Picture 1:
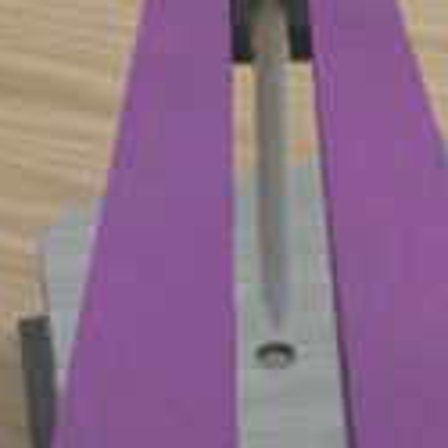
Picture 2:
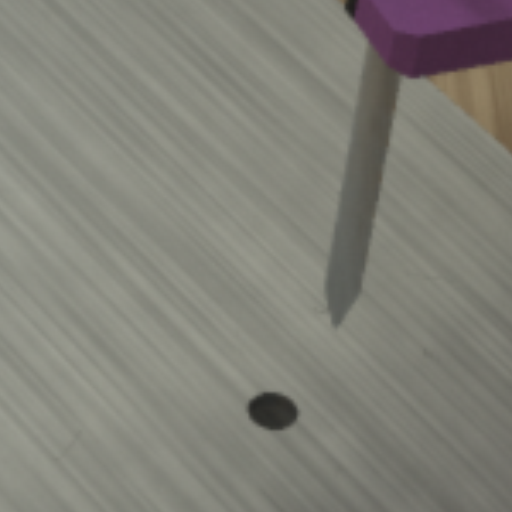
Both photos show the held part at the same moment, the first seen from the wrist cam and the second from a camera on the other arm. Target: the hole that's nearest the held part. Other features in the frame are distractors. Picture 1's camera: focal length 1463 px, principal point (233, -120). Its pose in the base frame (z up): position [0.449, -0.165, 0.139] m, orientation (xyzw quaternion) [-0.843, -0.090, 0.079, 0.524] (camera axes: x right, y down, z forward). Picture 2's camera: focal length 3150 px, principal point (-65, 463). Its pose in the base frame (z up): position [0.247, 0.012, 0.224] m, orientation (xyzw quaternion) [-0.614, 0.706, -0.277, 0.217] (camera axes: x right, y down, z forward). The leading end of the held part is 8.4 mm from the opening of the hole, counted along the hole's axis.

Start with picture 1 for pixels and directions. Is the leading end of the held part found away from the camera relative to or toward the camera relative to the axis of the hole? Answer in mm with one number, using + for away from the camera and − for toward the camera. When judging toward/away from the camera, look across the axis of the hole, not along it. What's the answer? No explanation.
-4.9

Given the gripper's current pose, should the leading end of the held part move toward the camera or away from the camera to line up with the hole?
Away
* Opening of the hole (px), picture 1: (275, 356)
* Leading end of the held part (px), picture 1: (277, 329)
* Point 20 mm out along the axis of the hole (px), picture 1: (270, 206)
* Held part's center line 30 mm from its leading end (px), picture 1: (270, 81)
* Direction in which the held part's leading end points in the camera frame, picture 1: [0.03, 0.90, 0.44]
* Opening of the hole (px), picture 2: (272, 411)
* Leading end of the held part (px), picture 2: (335, 327)
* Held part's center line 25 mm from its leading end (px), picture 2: (375, 105)
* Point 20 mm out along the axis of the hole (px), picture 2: (300, 245)
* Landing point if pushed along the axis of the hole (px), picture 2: (322, 394)
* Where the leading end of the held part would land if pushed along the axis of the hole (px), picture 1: (279, 391)
